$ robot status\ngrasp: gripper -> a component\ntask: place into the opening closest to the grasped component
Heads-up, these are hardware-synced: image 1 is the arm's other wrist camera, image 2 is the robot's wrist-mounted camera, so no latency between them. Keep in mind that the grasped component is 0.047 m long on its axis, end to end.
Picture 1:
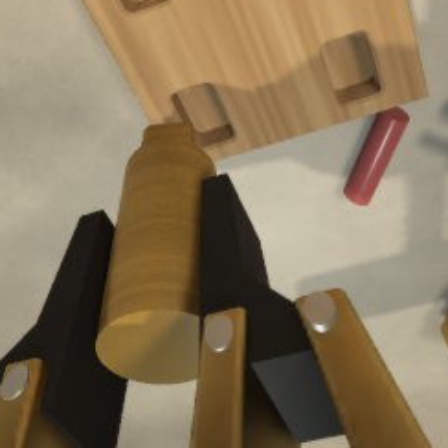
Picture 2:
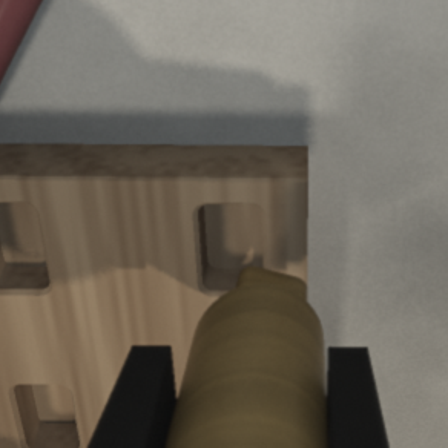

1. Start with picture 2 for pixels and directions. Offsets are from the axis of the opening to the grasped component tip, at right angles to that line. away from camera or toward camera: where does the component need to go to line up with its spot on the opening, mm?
toward camera, 2.5 mm
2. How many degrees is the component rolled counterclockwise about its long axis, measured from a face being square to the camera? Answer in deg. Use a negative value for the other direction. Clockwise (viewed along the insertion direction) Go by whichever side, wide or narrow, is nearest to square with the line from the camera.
-10
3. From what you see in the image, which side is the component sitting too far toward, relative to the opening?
The right
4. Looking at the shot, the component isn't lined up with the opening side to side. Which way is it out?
Right
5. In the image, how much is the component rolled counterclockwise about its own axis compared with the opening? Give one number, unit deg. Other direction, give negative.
-16
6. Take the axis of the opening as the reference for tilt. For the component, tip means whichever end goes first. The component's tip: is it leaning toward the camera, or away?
away
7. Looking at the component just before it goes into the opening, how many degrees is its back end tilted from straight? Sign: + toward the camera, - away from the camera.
+6°
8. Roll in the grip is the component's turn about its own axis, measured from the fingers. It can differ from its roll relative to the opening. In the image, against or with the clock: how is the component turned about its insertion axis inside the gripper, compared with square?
with the clock
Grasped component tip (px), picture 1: x=172, y=151
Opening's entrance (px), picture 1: x=203, y=118
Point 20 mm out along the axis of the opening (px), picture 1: x=202, y=165
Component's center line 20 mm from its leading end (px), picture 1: x=169, y=216
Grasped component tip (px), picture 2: x=261, y=317
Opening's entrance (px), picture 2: x=231, y=251
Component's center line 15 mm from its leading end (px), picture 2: x=255, y=373
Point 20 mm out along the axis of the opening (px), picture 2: x=218, y=319
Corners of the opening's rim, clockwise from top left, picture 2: x=196, y=206, x=261, y=206, x=263, y=294, x=202, y=293
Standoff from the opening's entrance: 15.6 mm
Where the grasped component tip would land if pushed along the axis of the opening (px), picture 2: x=266, y=265
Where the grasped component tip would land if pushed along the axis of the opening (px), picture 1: x=176, y=116
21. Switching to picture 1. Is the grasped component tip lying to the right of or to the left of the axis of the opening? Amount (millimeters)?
8.4 mm left
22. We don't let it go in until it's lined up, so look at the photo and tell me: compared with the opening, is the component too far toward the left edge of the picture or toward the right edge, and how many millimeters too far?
Toward the left edge, 8.4 mm
